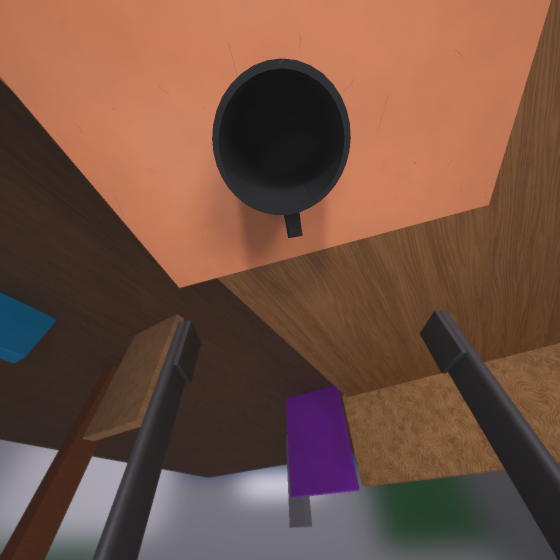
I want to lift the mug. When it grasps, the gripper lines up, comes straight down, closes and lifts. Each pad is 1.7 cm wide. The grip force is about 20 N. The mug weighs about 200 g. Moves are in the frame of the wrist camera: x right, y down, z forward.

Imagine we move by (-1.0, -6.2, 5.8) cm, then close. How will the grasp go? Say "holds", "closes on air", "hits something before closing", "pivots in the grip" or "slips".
closes on air

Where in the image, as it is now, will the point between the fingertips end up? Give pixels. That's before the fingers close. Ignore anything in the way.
(286, 221)

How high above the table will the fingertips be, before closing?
8.1 cm

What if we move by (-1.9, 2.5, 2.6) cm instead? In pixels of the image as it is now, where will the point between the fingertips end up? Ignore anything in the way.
(272, 362)

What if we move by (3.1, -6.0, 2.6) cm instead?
(361, 211)

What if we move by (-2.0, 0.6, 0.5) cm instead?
(268, 338)

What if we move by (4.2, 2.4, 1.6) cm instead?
(388, 367)
